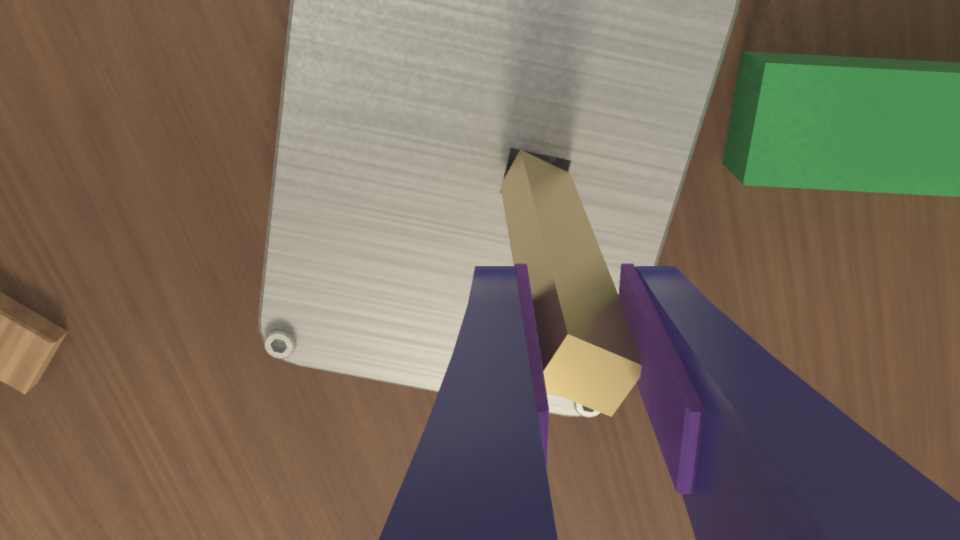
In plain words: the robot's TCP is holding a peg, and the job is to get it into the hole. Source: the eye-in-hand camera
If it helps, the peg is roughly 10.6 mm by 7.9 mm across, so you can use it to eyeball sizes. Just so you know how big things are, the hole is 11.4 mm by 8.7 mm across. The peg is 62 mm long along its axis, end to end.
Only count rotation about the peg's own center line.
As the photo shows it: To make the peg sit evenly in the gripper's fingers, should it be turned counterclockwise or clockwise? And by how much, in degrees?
counterclockwise, 27°
